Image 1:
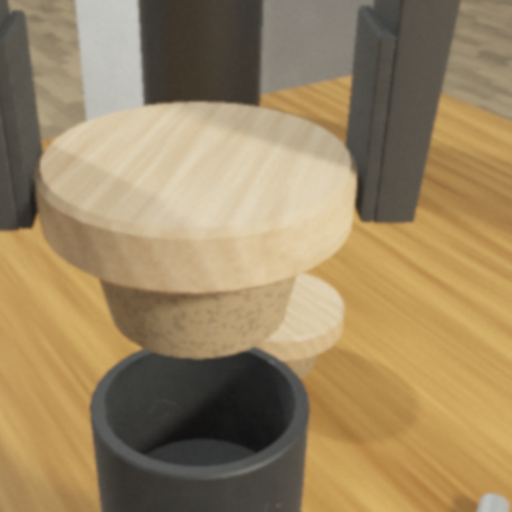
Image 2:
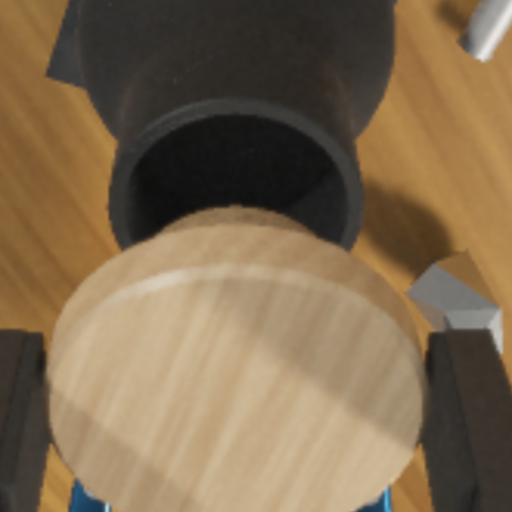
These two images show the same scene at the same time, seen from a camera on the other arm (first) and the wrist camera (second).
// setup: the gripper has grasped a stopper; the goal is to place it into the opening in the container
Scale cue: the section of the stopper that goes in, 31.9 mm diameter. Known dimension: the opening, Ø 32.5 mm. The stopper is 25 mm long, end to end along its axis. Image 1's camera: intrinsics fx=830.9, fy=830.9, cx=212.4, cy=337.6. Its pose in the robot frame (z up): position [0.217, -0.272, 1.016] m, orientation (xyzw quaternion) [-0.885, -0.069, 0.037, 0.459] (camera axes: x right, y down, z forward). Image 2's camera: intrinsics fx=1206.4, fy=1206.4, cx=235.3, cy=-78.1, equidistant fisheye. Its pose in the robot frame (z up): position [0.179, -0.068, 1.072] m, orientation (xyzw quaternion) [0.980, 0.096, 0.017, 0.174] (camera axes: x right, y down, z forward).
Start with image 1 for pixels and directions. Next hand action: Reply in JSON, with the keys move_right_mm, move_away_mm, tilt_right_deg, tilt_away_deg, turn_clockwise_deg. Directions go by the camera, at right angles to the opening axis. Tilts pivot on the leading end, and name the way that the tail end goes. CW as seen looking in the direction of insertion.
{"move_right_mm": 0.0, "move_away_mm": 0.2, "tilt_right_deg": 0, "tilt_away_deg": 0, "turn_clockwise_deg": 0}
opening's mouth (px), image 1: (199, 399)
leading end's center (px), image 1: (198, 305)
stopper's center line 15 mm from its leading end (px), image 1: (196, 219)
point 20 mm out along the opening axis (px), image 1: (198, 299)
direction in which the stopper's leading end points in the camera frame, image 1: [0.00, 0.82, 0.58]
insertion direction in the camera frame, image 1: [0.00, 0.82, 0.58]
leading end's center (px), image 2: (236, 292)
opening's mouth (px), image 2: (236, 211)
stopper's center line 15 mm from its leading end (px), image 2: (235, 367)
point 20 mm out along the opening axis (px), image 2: (236, 296)
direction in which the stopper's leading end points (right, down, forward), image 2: [0.00, -0.35, 0.94]
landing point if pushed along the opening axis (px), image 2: (236, 212)
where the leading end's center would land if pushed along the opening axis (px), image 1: (199, 400)
